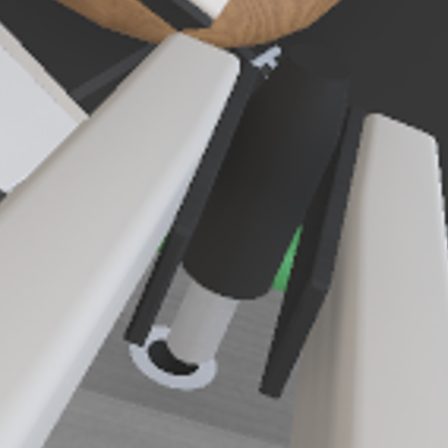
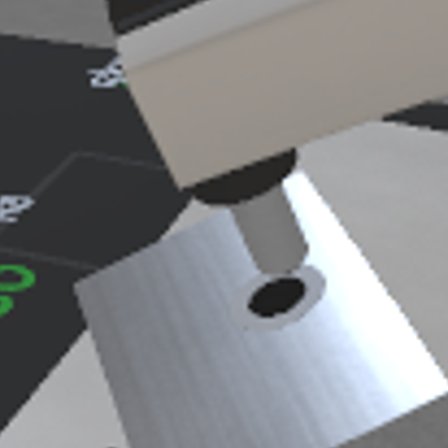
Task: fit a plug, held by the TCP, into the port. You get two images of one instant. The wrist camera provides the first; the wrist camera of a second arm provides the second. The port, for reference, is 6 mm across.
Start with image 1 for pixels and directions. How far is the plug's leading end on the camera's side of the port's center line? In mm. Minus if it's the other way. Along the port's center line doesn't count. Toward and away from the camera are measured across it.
2

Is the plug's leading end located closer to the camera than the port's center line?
yes
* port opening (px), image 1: (173, 357)
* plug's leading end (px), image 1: (187, 352)
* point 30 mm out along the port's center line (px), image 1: (277, 123)
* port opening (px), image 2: (277, 297)
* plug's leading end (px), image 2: (285, 263)
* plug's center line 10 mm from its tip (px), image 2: (248, 179)
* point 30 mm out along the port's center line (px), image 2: (155, 35)
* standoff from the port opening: 3 mm
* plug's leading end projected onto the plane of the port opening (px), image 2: (293, 283)
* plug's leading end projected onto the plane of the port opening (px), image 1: (179, 371)

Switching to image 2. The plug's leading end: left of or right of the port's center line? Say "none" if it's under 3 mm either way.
none

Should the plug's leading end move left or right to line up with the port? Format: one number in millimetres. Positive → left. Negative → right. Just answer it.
2
